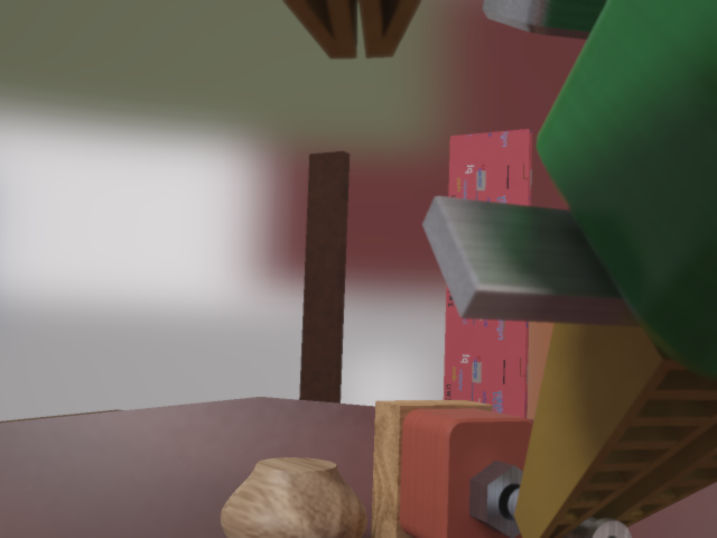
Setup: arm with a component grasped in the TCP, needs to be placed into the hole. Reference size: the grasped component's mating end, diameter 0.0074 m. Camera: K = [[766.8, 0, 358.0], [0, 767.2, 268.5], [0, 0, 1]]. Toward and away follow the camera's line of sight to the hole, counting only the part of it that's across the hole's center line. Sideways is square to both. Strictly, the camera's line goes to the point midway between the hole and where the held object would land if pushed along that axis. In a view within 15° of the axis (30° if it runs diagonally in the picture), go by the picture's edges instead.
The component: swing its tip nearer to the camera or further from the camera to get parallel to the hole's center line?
Nearer

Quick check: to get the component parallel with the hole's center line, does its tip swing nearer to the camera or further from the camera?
Nearer

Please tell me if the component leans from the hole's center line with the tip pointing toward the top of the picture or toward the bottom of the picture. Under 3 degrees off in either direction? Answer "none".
Up

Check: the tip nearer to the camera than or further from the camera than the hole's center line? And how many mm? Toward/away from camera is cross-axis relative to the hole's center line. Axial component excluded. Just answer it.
Further, 1.0 mm

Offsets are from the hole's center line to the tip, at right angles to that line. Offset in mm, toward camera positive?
-1.0 mm
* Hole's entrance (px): [513, 502]
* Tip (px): [521, 503]
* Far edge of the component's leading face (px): [534, 508]
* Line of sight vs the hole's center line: 38 degrees
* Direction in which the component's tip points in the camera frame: [-0.35, 0.02, 0.94]
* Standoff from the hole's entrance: 1.8 mm
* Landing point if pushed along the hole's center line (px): [517, 502]
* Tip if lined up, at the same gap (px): [518, 503]
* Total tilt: 5 degrees
